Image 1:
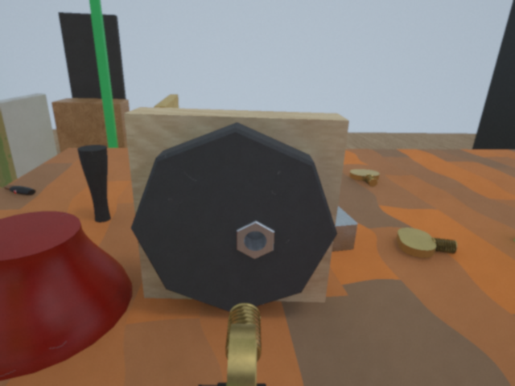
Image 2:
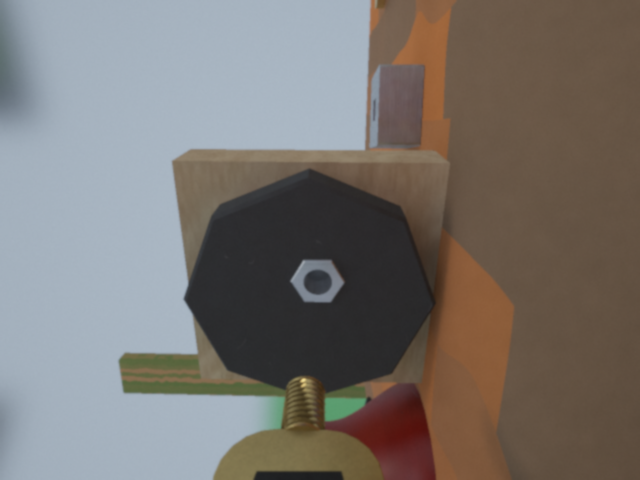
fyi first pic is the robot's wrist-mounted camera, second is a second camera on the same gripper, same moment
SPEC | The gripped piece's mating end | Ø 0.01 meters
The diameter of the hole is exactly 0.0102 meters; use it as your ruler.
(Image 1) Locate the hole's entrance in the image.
[255, 241]
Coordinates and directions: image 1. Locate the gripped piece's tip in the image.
[244, 315]
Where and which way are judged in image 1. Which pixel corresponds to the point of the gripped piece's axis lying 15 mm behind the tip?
[243, 354]
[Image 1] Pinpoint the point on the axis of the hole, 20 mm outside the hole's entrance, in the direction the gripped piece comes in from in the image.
[255, 266]
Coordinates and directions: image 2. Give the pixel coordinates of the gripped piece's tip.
[305, 390]
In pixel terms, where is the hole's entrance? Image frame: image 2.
[317, 282]
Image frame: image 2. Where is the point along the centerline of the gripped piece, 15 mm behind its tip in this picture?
[302, 441]
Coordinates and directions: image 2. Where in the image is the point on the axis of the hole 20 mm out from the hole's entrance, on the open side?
[316, 313]
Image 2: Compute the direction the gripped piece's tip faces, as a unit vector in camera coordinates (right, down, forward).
[0.03, -0.39, 0.92]
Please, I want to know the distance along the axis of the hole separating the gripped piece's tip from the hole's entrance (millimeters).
49
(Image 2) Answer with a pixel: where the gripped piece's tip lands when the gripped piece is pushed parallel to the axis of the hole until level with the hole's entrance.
[312, 290]
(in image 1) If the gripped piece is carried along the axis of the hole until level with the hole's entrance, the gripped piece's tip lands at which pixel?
[247, 237]
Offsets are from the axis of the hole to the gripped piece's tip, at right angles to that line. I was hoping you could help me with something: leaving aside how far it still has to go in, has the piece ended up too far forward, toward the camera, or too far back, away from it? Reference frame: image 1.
forward
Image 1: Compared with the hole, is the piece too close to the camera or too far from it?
Too close
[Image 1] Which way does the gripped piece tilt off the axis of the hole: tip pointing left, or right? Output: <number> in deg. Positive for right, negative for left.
0
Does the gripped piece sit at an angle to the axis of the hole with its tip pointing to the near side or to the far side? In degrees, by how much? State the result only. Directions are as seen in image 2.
0°
